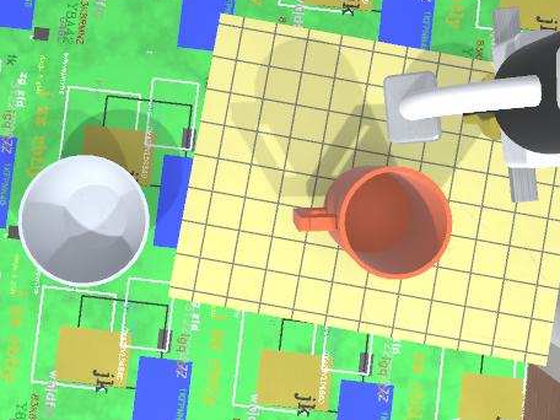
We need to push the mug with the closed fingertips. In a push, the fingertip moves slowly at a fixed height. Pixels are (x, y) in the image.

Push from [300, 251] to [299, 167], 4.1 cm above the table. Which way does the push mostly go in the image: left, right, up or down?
up

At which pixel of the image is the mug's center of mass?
[371, 215]

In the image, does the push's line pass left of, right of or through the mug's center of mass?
Left of it

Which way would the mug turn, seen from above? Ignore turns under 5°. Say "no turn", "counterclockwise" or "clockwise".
clockwise
